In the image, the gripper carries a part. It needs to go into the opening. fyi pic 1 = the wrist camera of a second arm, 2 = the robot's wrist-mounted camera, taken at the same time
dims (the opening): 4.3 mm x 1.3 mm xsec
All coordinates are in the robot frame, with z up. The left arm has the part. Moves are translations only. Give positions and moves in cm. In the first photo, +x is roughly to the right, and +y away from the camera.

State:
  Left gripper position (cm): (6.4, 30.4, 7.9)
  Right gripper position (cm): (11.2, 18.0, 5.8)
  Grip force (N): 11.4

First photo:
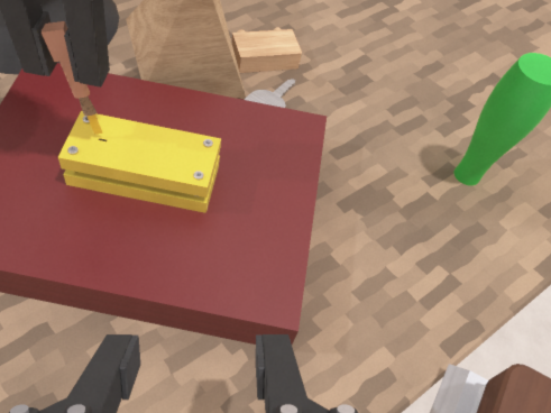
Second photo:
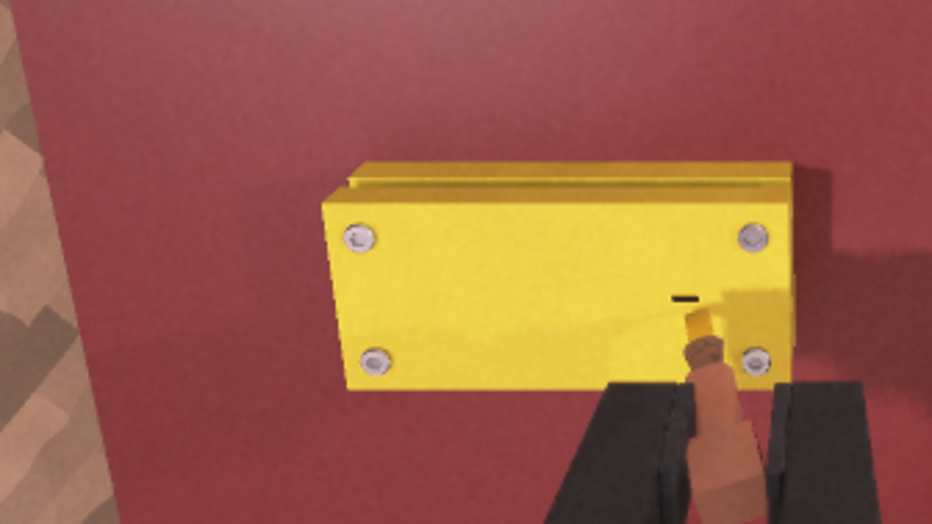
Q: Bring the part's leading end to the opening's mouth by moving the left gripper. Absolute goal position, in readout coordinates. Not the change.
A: (6.6, 30.2, 7.6)

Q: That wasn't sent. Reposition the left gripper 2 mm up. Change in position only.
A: (0.0, 0.0, 0.2)
